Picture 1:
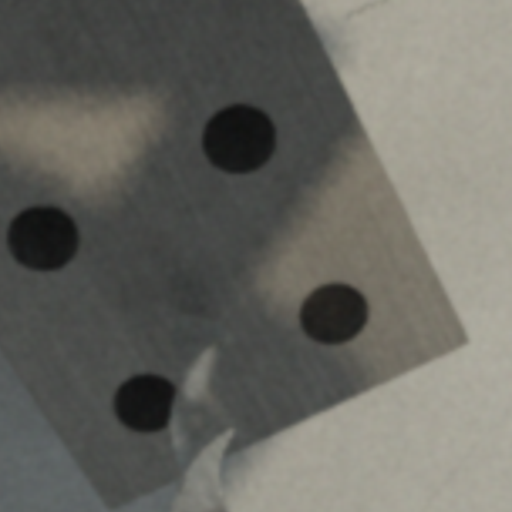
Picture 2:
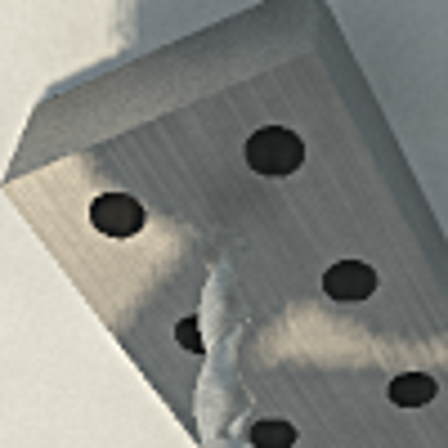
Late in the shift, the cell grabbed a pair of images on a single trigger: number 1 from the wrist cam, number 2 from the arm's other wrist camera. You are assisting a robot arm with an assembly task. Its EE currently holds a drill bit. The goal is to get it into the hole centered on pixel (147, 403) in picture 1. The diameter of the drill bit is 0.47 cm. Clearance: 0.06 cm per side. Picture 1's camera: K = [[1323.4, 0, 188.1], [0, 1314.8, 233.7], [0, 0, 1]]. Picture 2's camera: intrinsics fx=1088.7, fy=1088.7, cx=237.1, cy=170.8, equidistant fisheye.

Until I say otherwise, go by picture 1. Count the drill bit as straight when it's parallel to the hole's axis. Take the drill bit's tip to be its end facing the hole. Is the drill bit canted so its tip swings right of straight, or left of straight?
Right

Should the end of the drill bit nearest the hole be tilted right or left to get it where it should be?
left

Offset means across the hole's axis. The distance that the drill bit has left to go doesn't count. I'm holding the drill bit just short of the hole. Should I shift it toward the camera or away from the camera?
I should shift it away from the camera.

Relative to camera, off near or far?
Near

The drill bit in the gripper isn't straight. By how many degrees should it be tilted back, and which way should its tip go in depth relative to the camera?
5°, tip away from the camera

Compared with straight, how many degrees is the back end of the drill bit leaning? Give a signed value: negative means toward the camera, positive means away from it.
+5°
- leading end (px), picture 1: (201, 327)
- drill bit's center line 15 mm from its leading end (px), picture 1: (203, 440)
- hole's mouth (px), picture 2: (274, 152)
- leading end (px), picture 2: (227, 236)
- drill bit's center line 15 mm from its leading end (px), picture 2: (225, 328)
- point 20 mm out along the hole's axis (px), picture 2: (267, 285)
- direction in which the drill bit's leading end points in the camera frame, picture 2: [0.00, -0.48, 0.88]
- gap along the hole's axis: 2.4 mm
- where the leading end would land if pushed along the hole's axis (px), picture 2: (228, 222)
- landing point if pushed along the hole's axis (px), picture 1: (199, 314)

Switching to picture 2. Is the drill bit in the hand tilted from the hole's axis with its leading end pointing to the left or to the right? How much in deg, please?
3 deg left
